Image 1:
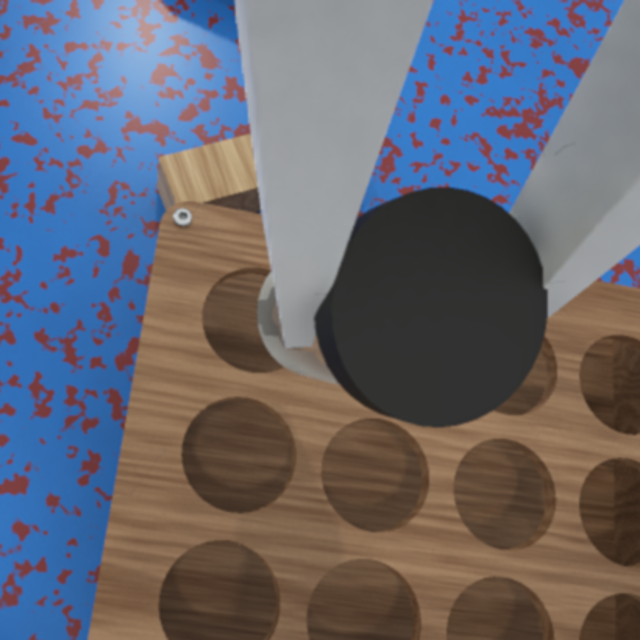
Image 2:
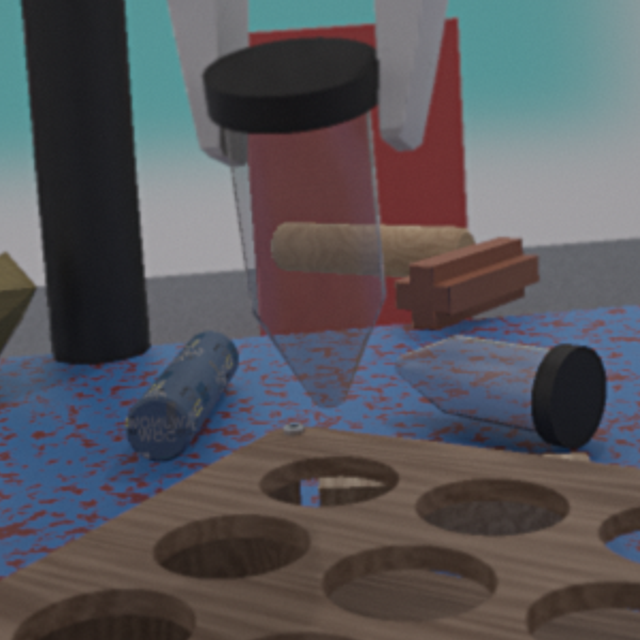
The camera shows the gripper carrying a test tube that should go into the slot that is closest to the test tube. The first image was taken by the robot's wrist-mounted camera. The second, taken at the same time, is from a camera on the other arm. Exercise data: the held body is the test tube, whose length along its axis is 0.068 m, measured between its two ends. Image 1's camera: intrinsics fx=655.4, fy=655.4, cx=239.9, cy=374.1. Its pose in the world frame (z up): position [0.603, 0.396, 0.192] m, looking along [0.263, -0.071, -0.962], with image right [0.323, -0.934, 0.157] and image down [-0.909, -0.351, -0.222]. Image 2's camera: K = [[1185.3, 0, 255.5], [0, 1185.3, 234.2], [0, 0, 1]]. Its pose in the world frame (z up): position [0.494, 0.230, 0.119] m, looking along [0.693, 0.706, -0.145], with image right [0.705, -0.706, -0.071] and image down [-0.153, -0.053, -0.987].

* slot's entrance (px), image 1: [257, 319]
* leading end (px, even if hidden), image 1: [285, 314]
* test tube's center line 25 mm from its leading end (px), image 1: [324, 313]
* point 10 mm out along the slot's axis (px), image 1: [264, 306]
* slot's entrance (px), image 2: [329, 480]
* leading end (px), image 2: [329, 399]
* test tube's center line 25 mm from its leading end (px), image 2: [316, 286]
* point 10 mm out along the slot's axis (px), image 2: [326, 432]
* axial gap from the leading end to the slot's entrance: 18.4 mm
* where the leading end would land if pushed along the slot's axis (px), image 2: [335, 489]
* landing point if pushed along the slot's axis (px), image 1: [269, 336]

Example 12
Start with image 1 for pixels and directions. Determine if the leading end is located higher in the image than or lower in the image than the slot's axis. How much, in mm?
4.5 mm lower

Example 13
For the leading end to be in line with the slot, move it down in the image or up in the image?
up

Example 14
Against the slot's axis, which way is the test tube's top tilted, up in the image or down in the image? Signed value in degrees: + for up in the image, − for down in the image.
-17

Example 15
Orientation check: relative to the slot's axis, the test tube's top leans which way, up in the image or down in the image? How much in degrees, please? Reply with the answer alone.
17 deg down
